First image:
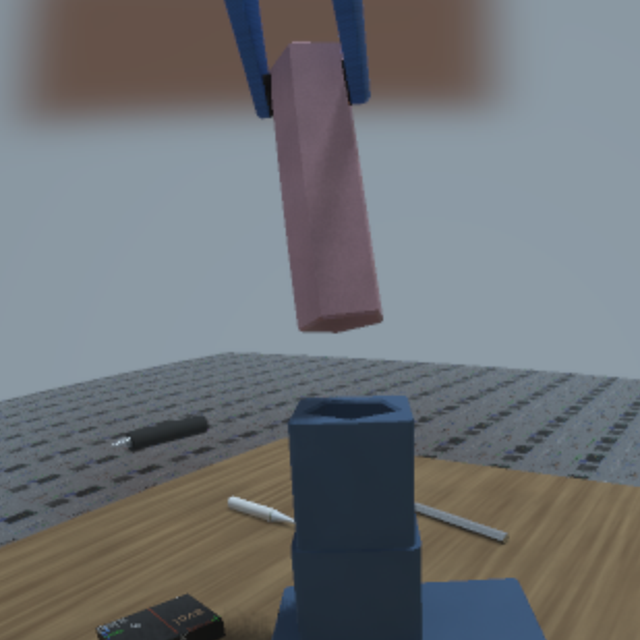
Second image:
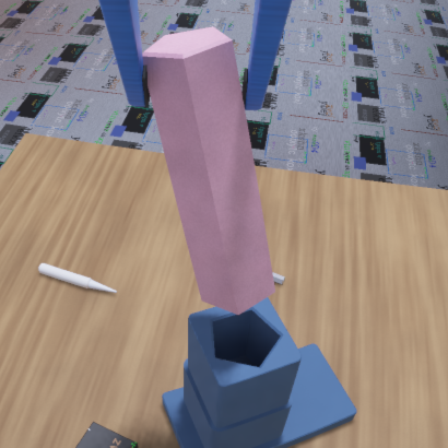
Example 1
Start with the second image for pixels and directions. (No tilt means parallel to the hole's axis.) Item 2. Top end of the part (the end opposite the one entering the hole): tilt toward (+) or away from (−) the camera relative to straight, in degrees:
-10°
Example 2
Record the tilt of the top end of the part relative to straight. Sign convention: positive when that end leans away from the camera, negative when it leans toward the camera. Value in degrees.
10°
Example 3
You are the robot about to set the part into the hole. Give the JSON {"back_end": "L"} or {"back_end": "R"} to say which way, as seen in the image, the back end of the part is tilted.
{"back_end": "L"}
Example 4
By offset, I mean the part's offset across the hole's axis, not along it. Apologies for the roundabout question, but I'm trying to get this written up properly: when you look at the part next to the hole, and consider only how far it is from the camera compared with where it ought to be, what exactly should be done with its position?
Move it closer to the camera
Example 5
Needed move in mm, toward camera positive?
4 mm
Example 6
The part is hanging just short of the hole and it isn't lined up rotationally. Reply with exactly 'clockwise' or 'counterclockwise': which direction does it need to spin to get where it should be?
counterclockwise
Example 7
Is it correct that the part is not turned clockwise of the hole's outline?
No
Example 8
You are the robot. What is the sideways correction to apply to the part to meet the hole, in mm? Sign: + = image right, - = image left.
+5 mm
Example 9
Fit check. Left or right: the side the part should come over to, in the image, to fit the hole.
Right
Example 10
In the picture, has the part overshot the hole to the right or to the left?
It has overshot to the left.
